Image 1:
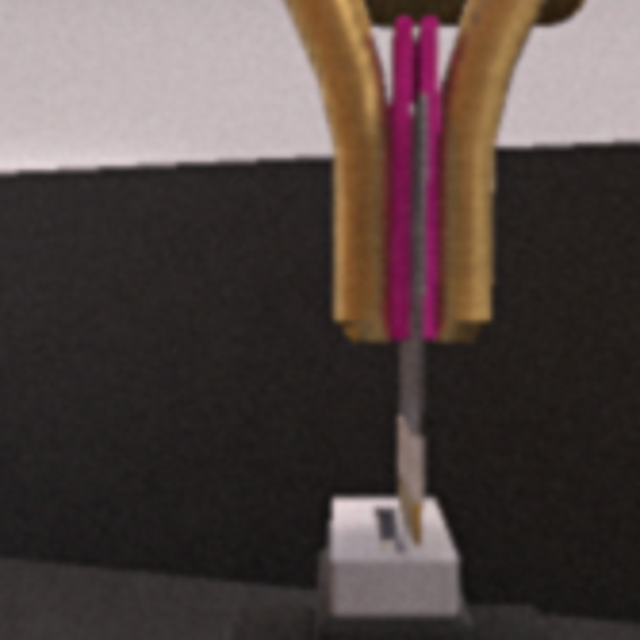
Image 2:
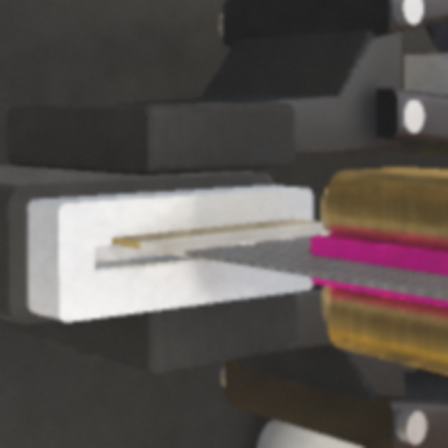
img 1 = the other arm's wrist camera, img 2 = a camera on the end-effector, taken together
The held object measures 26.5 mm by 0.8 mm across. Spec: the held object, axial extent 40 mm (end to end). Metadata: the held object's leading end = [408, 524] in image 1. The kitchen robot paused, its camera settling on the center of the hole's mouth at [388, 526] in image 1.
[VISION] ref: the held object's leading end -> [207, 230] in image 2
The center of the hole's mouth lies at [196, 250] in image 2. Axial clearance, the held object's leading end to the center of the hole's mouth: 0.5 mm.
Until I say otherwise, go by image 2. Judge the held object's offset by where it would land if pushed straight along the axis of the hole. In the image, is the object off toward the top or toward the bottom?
Top
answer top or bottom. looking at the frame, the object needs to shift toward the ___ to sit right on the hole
bottom
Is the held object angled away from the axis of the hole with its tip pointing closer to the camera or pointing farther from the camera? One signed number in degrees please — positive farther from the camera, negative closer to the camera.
1
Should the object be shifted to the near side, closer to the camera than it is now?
Yes
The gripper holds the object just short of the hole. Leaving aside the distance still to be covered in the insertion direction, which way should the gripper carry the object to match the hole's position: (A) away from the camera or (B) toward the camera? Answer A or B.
B
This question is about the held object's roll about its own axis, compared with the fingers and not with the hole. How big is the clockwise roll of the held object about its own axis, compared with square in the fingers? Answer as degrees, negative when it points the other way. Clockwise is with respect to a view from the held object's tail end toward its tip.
-1
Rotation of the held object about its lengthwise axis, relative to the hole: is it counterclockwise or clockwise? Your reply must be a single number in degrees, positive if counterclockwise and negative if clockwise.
1
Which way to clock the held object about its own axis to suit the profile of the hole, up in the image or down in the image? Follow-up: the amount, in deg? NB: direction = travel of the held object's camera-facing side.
1° up
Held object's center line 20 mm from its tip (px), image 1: [411, 326]
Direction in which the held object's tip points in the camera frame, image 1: [-0.01, 0.98, 0.19]
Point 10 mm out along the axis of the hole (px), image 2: [274, 262]
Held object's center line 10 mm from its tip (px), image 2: [285, 241]
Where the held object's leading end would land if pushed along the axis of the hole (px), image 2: [203, 230]
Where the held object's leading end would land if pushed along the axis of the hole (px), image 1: [408, 528]
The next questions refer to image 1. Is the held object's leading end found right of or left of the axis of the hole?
Right
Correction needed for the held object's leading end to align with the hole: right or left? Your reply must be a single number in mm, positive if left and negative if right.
2
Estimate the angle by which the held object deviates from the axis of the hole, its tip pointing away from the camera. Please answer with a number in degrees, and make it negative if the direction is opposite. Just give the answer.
-1
